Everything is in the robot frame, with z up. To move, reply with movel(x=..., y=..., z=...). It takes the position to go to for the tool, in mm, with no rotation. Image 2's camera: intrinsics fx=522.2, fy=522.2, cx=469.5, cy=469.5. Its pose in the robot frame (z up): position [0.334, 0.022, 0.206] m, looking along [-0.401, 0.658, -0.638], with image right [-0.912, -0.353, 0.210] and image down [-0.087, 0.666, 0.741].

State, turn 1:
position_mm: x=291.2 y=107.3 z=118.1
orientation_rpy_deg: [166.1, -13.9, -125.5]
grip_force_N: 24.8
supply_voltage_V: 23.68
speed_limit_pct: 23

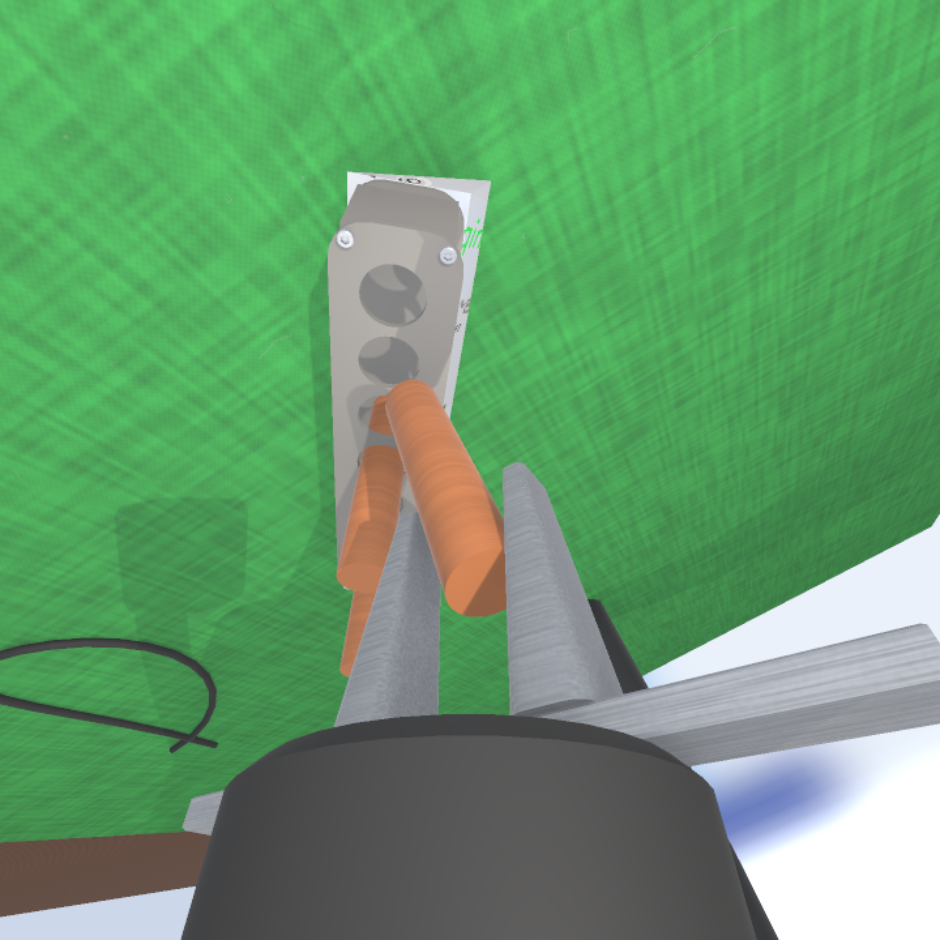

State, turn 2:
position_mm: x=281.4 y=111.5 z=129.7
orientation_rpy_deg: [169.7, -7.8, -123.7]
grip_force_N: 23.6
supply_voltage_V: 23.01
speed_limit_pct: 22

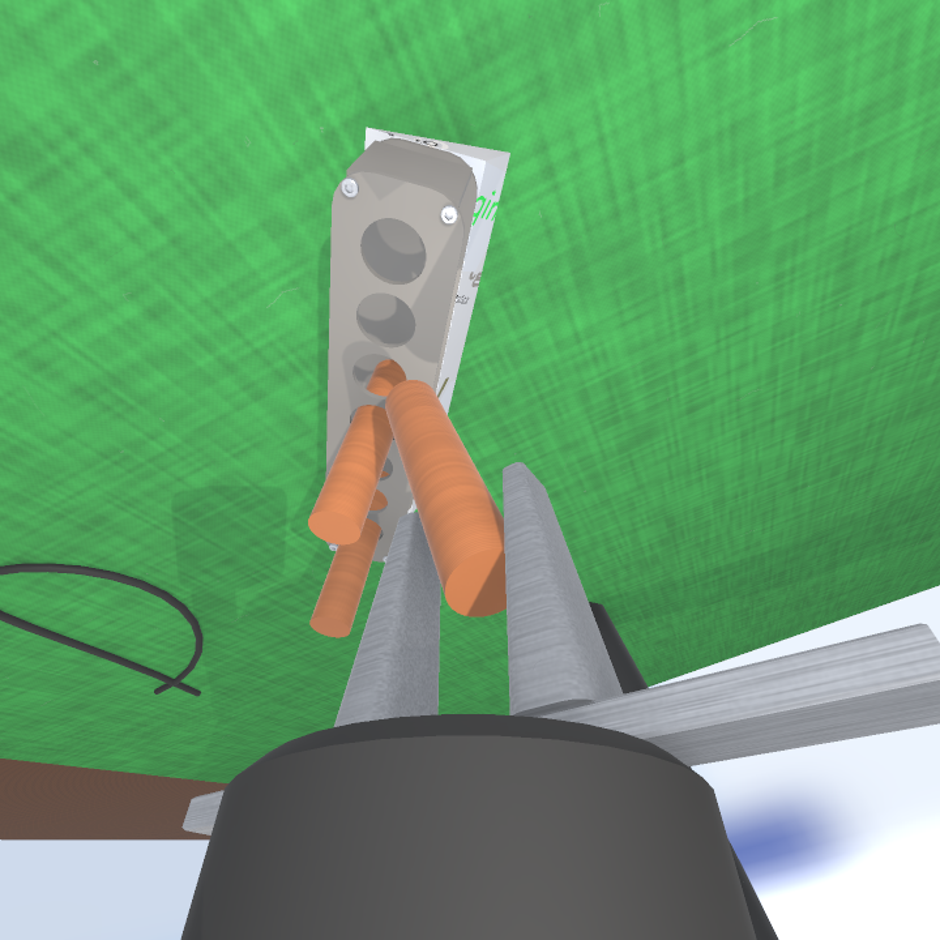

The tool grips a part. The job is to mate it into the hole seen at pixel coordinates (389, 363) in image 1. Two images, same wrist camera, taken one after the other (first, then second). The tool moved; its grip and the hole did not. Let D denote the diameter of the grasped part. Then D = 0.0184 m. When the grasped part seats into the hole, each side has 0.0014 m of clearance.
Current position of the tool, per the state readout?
x=281.4 y=111.5 z=129.7
